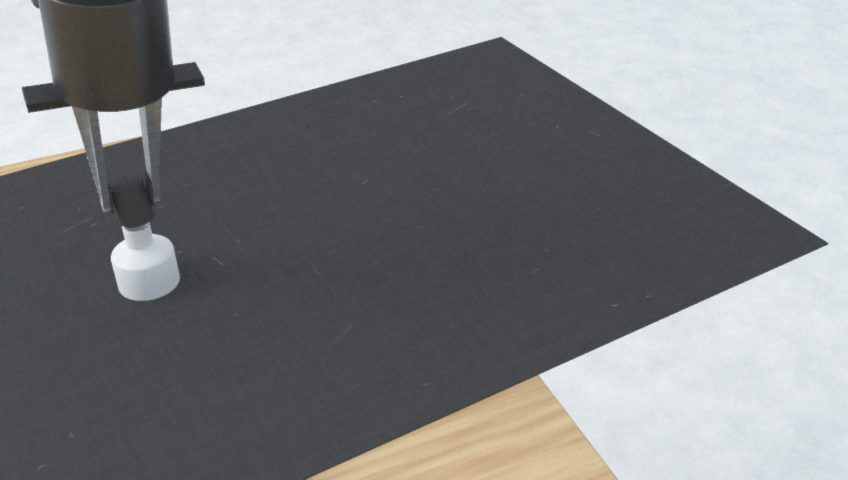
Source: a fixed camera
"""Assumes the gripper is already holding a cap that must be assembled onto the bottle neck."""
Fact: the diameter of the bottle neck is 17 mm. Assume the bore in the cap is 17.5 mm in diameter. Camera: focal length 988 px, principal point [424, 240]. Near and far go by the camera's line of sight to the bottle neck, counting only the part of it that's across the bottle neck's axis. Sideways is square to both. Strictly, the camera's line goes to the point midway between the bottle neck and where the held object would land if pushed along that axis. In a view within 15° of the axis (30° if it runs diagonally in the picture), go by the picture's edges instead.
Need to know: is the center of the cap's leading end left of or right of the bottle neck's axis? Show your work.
Bottom at [138, 219], bottle neck at [135, 225]
Gap along the axis ≈ 6.7 mm
Pushed straight on, it lands at [140, 227]
Its miss has a component of 3.8 px right
Scale that way ≈ 1.64 px/mm
Offset = 3.8 / 1.64 = 2.3 mm
Answer: right

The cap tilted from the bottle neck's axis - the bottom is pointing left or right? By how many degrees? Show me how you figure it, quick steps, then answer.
Bottom at [138, 219]
20 mm back along its center line: [128, 191]
If it were straight, that would be at [132, 192]
The difference has a component of 3.8 px left
At about 1.69 px/mm, that's 3.8 / 1.69 = 2.2 mm
Its upper end leans asin(2.2 / 20) = 6° that way, so its bottom points right
Answer: 6° right

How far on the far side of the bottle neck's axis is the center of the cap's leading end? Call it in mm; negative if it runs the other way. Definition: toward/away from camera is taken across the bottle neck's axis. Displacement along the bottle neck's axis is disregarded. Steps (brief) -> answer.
Bottom at [138, 219], bottle neck at [135, 225]
Gap along the axis ≈ 6.7 mm
Pushed straight on, it lands at [140, 227]
Its miss has a component of 3.6 px closer to the camera
Scale that way ≈ 0.87 px/mm
Offset = 3.6 / 0.87 = 4.1 mm
Answer: -4.1

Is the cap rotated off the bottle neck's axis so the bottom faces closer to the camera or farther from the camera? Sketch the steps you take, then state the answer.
If it were straight, the cap would be seen about 57° from end-on
It's seen about 64° from end-on
Its upper end leans 64 - 57 = 7° farther from the camera, so its bottom points closer to the camera
Answer: closer

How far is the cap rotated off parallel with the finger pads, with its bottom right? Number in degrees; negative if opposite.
10
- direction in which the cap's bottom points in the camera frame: [0.17, 0.84, 0.52]
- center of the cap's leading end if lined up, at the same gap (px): [133, 216]
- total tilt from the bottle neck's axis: 10°
